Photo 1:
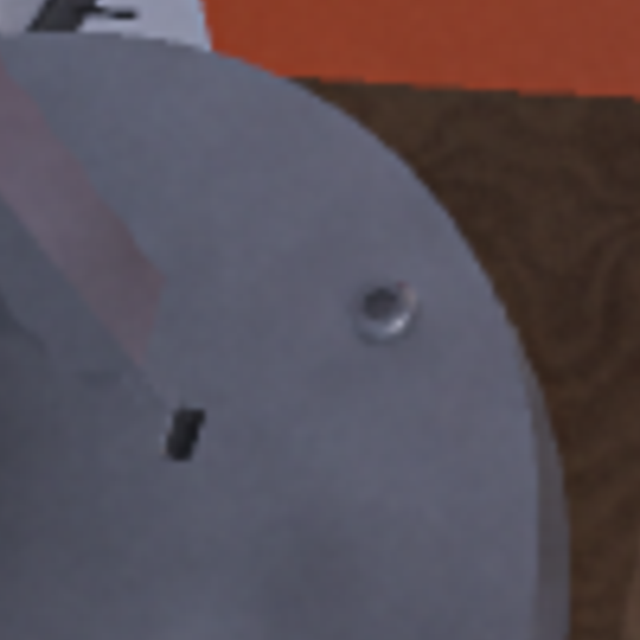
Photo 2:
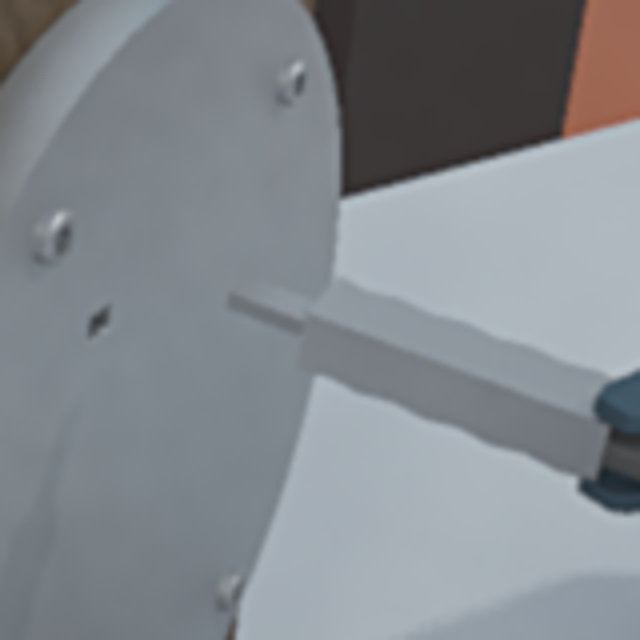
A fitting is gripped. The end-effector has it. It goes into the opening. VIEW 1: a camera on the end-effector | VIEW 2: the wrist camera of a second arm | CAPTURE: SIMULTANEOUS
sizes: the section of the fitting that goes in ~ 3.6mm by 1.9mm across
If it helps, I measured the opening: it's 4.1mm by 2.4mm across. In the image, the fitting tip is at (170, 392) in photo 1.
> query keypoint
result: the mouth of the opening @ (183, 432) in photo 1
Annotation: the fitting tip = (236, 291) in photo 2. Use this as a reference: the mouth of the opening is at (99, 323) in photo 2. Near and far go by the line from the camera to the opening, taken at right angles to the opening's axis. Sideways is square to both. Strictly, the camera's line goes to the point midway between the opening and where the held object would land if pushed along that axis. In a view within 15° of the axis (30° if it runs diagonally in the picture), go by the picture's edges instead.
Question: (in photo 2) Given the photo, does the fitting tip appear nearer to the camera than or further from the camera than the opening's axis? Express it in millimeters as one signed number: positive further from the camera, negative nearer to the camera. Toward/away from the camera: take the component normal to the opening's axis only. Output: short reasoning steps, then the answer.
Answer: Photo 2: tip at (236, 291), opening at (99, 323)
Photo 1: tip at (170, 392), opening at (183, 432)
Let g be the gap along the axis, d the offset away from photo 2's camera, and s the offset downward in photo 2
s ≈ -6.4 mm
In photo 2 it looks 10.7 mm out along the axis: 0.92 g + 0.4 d + 0.01 s = 10.7
In photo 1 it looks 0.9 mm across the axis (right is positive): -0.98 d - 0.2 s = 0.9
Solving: g = 11.5 mm, d = 0.4 mm
Answer: 0.4
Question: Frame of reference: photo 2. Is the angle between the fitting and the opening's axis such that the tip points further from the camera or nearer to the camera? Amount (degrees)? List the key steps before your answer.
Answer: If it were straight, the fitting would be seen about 70° from end-on
It's seen about 72° from end-on
Its rear end leans 72 - 70 = 2° further from the camera, so its tip points nearer to the camera
Answer: Nearer, 2 deg
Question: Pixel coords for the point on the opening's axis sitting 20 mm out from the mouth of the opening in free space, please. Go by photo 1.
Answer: (63, 267)
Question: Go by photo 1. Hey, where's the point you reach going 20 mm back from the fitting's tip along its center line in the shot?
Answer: (20, 207)
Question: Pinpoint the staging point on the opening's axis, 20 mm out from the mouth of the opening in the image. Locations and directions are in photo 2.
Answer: (301, 388)
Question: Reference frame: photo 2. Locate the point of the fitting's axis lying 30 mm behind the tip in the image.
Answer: (565, 416)
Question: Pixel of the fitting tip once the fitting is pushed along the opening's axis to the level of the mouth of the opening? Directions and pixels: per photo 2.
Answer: (121, 257)
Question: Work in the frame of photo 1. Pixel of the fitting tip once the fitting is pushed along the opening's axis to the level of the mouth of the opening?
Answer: (237, 483)
